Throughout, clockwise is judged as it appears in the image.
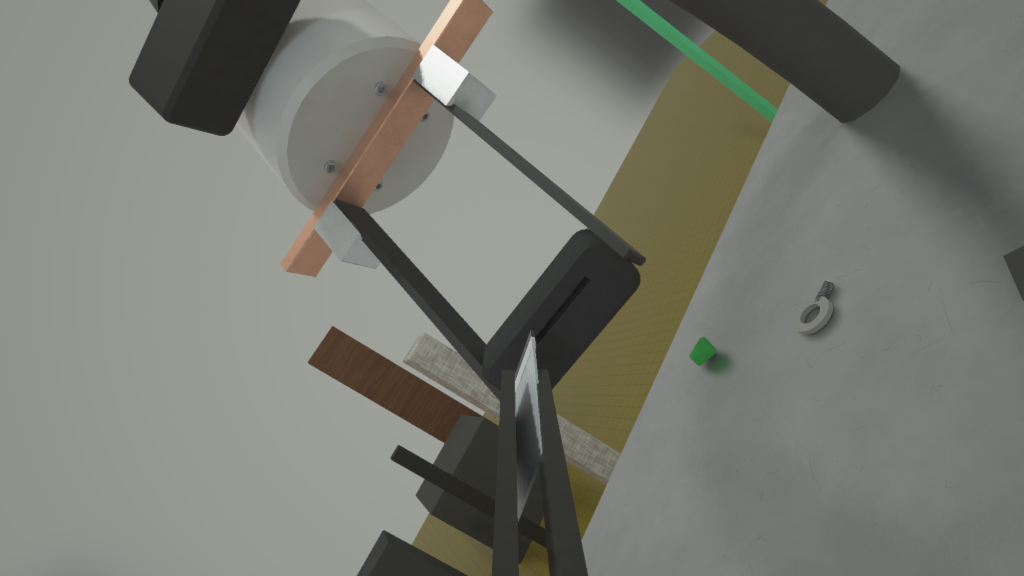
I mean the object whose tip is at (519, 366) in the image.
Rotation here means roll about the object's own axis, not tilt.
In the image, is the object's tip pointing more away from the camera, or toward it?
away
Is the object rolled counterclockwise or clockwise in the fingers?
clockwise
